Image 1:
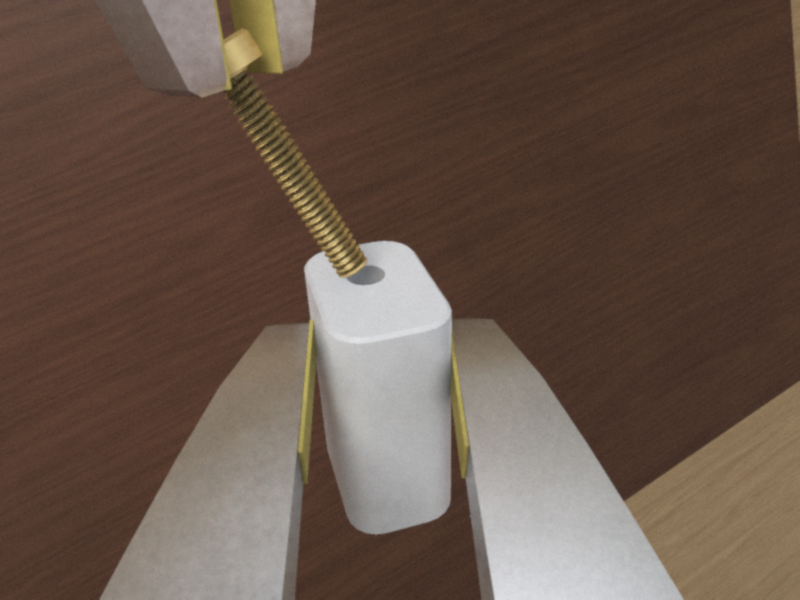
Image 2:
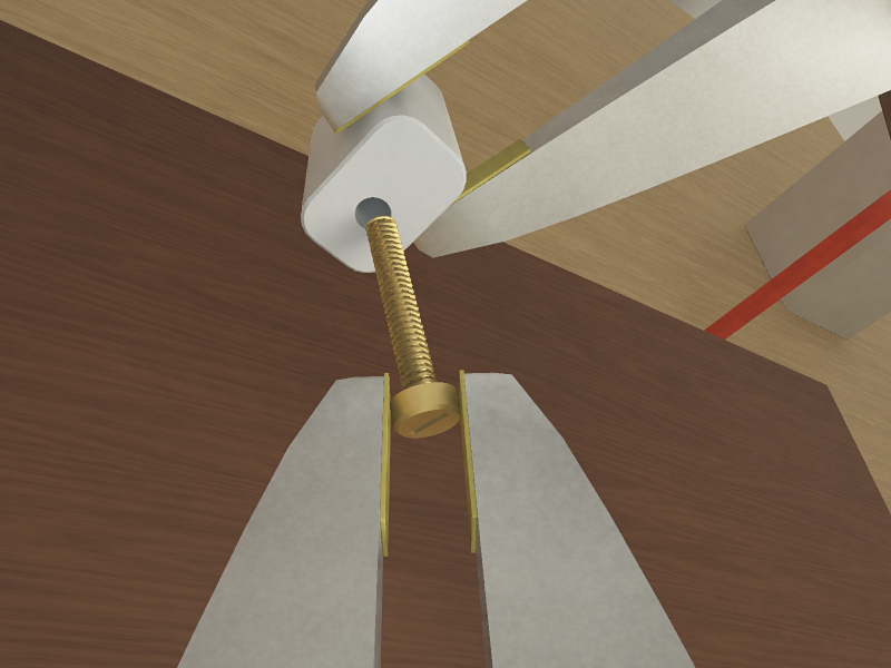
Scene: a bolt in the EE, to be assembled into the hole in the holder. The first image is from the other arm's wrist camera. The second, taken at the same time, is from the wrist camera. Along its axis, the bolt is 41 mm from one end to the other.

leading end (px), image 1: (353, 268)
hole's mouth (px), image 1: (365, 275)
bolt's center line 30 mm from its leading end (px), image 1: (255, 113)
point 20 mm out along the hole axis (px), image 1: (357, 166)
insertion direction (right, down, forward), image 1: [0.04, 0.84, 0.54]
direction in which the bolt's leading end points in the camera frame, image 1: [0.48, 0.78, 0.40]
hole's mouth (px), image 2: (373, 214)
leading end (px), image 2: (380, 225)
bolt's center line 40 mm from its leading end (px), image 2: (427, 417)
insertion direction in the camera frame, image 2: [-0.10, -0.55, 0.83]
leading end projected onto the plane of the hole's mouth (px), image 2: (380, 221)
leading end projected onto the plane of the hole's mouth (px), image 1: (354, 276)

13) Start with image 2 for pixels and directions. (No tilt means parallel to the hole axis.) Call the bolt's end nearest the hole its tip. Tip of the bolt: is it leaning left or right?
Left.

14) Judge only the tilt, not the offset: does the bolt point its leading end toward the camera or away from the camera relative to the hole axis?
toward

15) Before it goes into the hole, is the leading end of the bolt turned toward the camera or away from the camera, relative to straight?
toward

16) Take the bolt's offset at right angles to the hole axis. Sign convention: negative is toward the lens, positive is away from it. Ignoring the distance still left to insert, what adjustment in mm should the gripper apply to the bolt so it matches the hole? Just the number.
-1.5

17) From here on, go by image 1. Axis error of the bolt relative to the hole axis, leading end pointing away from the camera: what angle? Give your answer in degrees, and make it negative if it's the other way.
-8
